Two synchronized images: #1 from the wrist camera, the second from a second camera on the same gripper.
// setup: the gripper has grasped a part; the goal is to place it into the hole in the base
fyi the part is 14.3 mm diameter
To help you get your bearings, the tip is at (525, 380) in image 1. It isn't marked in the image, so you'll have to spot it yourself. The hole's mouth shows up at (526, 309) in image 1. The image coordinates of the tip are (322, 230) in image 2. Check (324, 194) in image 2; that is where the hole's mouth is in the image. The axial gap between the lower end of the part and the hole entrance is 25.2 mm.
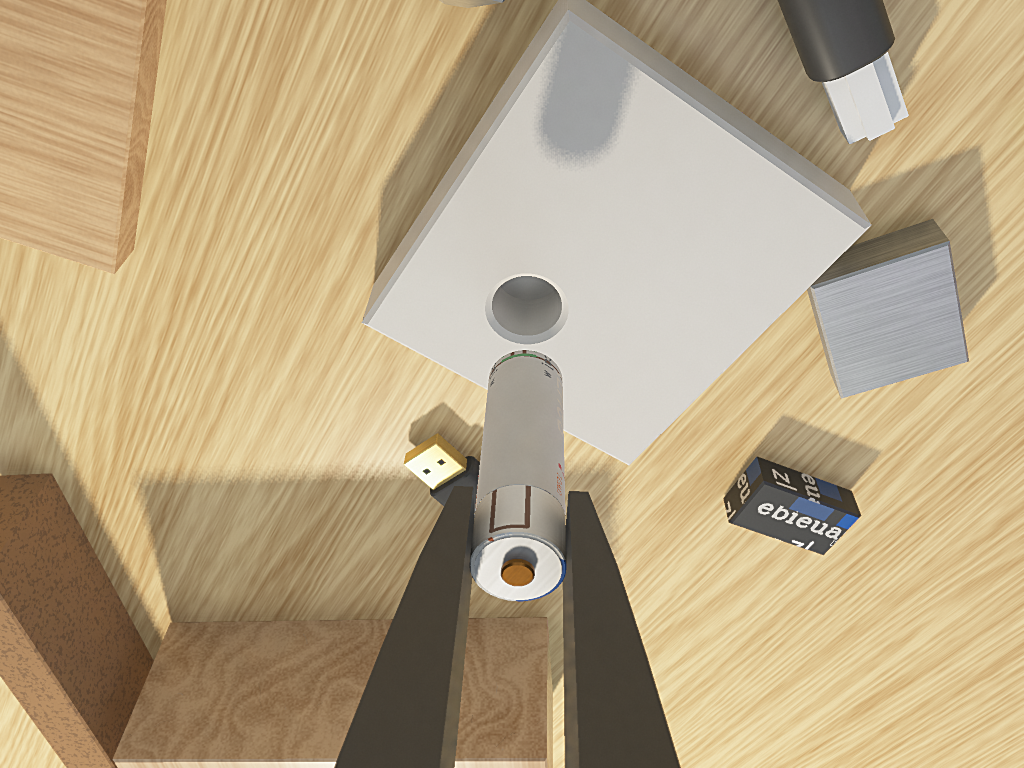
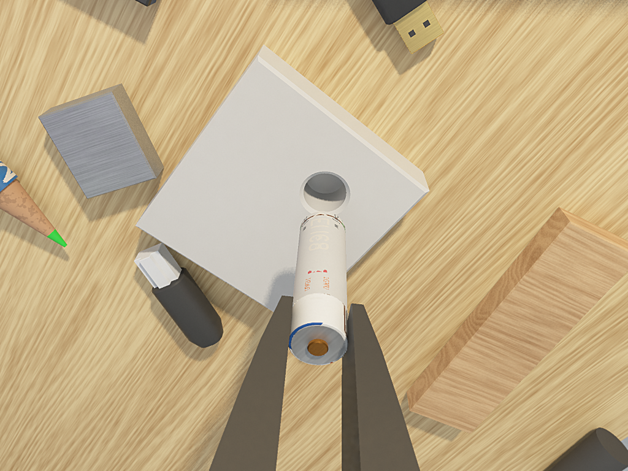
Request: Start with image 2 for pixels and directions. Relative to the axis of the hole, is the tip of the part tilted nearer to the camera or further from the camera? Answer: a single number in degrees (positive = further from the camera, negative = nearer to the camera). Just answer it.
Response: -3
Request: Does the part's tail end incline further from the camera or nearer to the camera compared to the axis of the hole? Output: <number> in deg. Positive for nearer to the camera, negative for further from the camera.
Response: -3
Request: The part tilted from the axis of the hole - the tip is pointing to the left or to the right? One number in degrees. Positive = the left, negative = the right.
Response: 0
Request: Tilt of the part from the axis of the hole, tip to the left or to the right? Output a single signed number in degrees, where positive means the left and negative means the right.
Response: 0
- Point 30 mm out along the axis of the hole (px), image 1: (523, 394)
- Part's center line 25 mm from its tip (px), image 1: (522, 461)
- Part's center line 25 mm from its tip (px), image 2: (320, 279)
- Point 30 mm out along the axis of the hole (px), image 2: (323, 238)
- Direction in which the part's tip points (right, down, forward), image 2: [0.04, -0.55, 0.83]
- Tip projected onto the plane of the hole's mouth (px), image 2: (323, 194)
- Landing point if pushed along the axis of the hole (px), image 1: (528, 310)
